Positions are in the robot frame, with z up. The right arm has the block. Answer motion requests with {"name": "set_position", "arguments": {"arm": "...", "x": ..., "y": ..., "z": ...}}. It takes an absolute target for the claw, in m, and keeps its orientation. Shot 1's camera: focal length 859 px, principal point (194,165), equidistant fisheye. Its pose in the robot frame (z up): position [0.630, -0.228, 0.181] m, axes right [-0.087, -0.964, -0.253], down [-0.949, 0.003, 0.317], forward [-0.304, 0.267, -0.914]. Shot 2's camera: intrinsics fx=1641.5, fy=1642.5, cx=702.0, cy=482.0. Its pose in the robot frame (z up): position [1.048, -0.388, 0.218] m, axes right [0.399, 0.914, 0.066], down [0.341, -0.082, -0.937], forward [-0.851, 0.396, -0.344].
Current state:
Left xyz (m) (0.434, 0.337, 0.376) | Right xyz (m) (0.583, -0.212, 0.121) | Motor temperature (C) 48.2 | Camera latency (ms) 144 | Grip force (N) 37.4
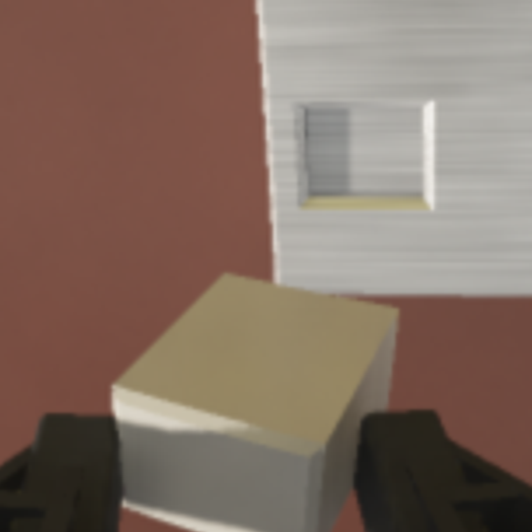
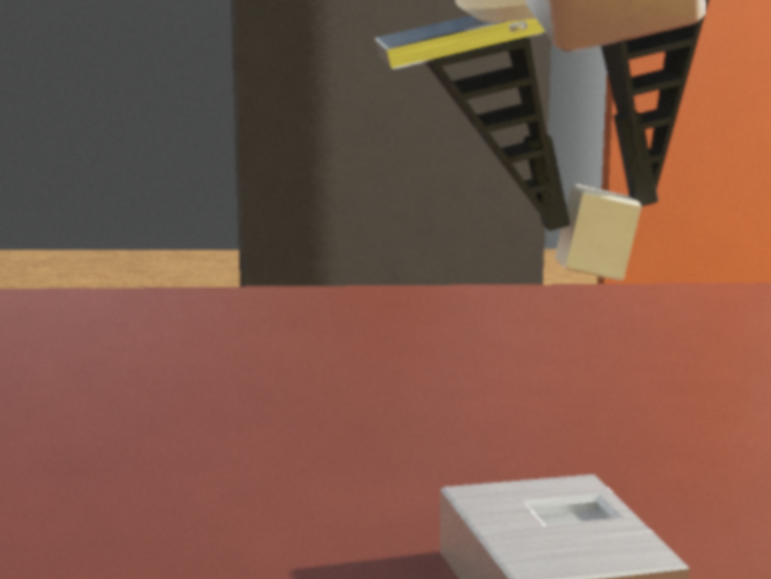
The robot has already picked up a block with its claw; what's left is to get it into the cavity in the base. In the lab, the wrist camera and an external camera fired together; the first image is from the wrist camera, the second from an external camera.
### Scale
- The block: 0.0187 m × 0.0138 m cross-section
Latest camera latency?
144 ms

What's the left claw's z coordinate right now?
0.376
